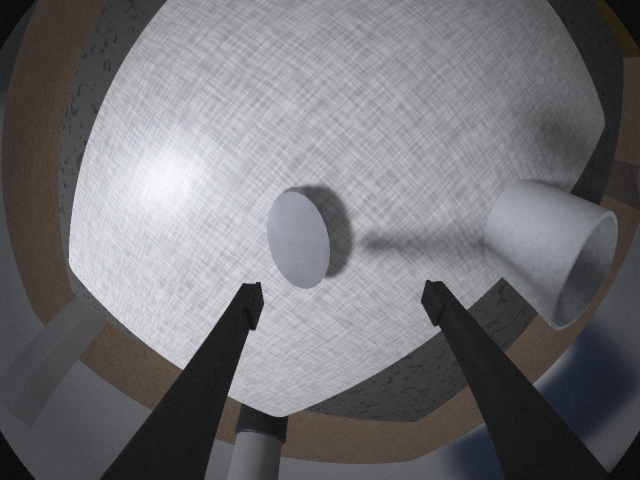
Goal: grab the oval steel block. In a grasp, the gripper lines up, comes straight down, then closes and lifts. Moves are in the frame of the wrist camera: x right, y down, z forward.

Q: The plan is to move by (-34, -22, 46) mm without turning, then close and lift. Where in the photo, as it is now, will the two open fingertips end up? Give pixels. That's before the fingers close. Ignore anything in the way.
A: (231, 244) and (345, 244)

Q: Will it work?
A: Yes.

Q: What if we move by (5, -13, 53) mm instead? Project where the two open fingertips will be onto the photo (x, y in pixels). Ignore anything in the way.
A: (288, 257) and (398, 256)

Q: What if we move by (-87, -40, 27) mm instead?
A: (155, 218) and (257, 214)

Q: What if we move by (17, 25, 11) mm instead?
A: (301, 334) and (437, 327)

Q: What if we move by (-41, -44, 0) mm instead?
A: (187, 204) and (340, 199)

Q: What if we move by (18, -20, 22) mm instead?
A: (303, 248) and (435, 247)

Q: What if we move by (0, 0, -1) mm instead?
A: (262, 293) and (423, 291)
